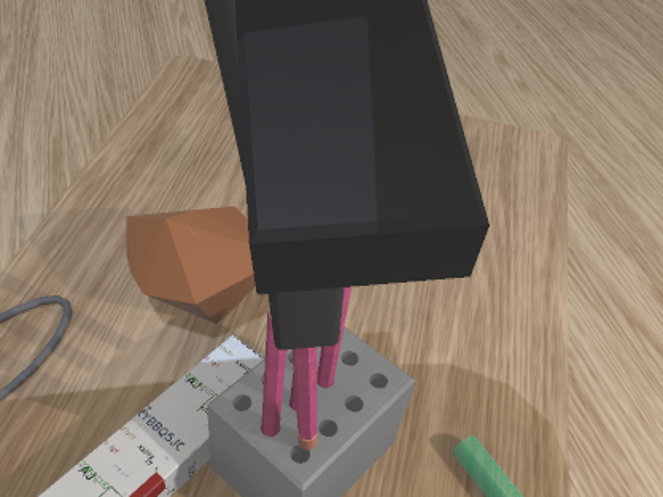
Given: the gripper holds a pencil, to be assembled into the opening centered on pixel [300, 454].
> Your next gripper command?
Tilt the pencil's top 4° right and 11° away from the camera, pivoting on its leading end. Shift the pencil 0.2 cm left and 0.5 cm toward the camera. Then slide it straight in.
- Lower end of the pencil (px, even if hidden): x=307, y=442
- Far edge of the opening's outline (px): x=301, y=445
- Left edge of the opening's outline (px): x=290, y=452
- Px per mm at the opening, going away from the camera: 2.4
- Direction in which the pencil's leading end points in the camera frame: [0.00, 0.50, 0.87]
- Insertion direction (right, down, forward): [-0.09, 0.65, 0.76]
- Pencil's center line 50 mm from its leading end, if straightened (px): x=319, y=366
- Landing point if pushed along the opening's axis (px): x=307, y=442
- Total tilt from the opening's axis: 12°
